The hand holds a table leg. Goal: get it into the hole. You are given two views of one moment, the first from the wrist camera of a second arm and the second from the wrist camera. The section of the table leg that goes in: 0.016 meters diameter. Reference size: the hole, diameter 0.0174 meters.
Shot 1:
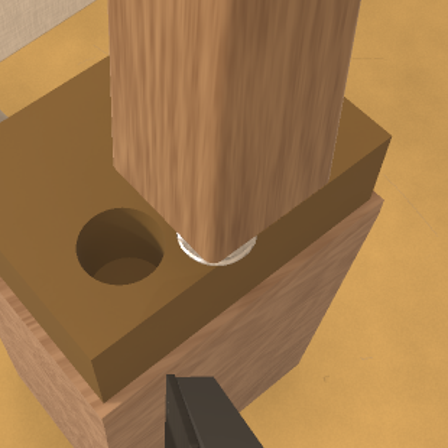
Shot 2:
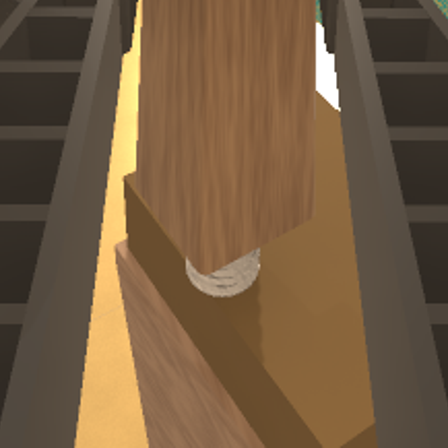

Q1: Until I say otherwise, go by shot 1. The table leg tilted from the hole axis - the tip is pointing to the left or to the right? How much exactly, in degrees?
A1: 1° left
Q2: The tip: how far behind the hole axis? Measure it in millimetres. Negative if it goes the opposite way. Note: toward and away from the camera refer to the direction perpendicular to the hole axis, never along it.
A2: 1.3
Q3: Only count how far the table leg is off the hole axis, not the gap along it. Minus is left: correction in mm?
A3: -18.6 mm
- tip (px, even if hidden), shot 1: [215, 232]
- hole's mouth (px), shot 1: [120, 245]
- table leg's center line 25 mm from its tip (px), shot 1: [221, 153]
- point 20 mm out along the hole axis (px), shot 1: [111, 187]
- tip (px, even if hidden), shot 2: [222, 266]
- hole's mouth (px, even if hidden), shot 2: [221, 200]
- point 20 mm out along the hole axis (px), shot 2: [222, 134]
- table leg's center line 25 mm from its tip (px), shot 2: [224, 181]
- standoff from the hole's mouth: 0.8 mm
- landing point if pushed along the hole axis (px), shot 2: [222, 269]
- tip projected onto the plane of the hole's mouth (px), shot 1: [215, 234]
